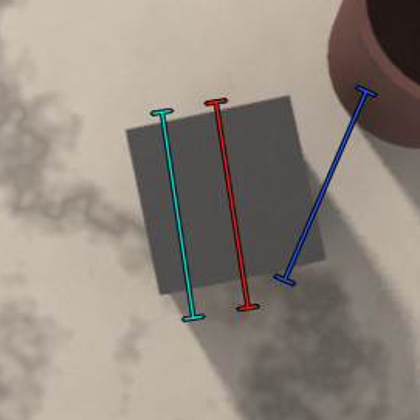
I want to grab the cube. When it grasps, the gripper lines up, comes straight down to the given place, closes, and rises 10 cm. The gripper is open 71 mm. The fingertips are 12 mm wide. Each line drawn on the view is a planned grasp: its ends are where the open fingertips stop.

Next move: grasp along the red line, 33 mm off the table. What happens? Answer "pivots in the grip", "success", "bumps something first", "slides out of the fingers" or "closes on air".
success
